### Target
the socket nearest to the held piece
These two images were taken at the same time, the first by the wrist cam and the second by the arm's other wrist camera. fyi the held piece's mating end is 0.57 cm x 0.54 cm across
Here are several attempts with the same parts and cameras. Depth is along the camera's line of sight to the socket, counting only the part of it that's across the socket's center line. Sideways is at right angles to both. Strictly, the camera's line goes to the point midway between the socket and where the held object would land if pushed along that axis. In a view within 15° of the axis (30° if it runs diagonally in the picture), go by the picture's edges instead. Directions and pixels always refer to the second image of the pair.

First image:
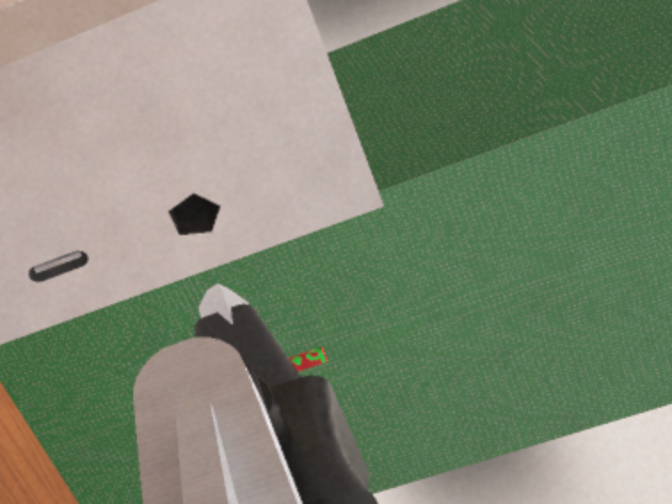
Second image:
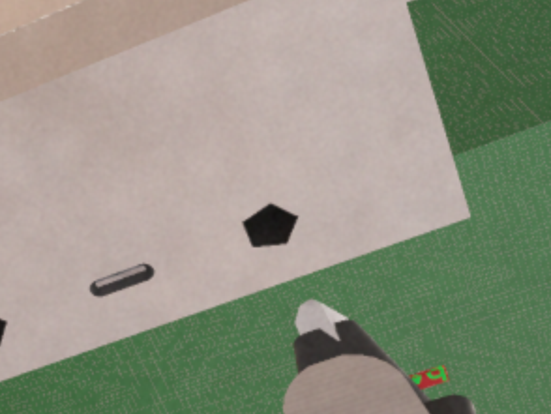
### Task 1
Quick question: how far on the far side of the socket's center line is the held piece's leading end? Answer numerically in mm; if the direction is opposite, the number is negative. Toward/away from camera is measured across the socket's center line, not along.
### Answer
0.0
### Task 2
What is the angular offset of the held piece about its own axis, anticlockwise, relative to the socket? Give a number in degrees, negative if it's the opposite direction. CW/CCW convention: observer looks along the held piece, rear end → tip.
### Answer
0
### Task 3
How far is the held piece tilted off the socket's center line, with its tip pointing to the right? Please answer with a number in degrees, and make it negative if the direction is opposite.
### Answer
0
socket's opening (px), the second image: (270, 226)

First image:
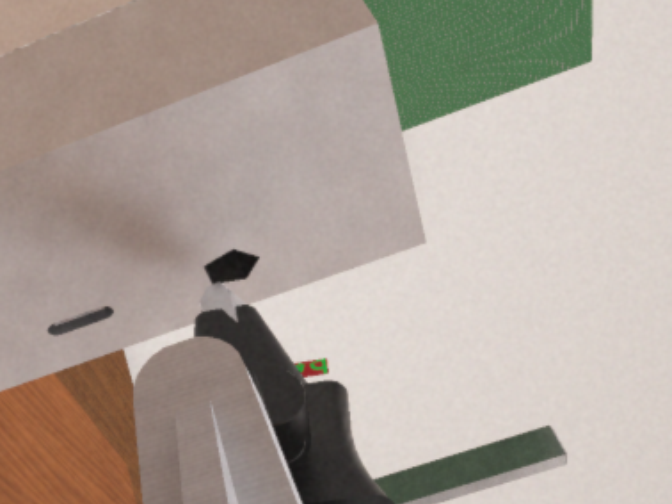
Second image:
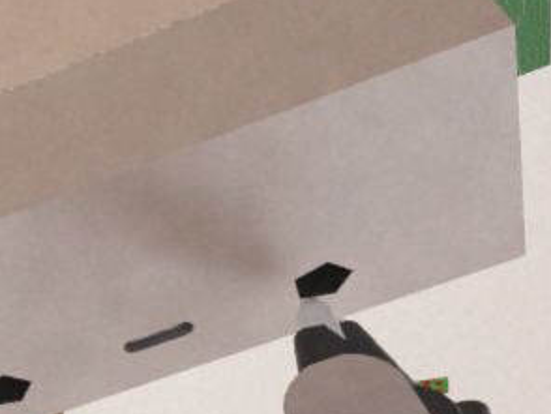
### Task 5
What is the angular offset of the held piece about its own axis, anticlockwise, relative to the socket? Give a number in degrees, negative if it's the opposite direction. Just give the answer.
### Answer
-11
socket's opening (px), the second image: (322, 281)

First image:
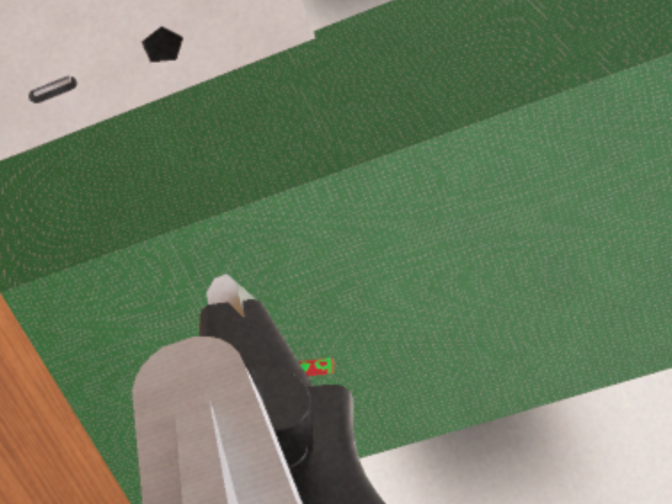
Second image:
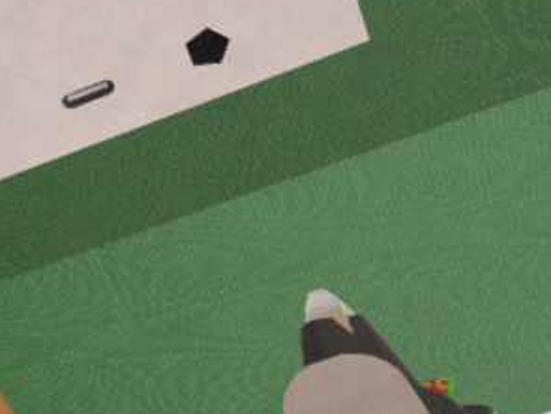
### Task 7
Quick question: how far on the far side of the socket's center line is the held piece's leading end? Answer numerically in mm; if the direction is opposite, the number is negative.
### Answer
2.2
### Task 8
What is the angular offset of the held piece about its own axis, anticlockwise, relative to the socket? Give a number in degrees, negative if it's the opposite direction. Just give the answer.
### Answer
-15
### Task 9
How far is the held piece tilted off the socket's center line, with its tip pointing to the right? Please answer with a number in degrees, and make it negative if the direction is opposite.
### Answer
1
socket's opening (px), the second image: (207, 47)
